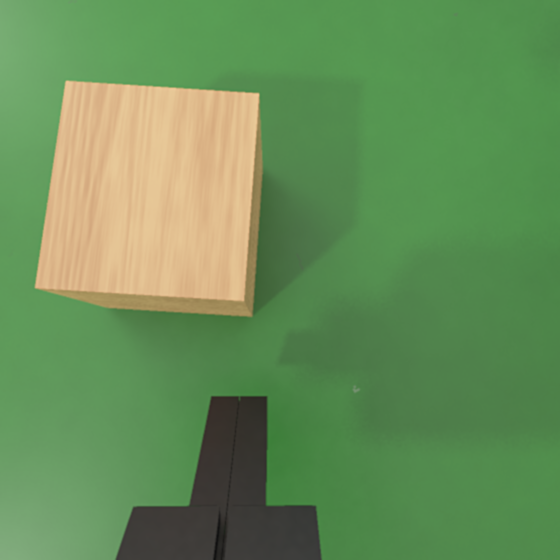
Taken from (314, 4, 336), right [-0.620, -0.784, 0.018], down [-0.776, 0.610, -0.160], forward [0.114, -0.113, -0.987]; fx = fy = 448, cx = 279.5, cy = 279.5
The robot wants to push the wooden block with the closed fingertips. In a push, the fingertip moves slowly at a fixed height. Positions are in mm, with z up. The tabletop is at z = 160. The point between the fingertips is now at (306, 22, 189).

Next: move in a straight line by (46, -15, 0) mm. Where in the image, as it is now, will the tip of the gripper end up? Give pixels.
(191, 266)

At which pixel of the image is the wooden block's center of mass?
(172, 215)

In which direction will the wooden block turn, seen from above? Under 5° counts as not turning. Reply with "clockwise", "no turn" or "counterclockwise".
no turn
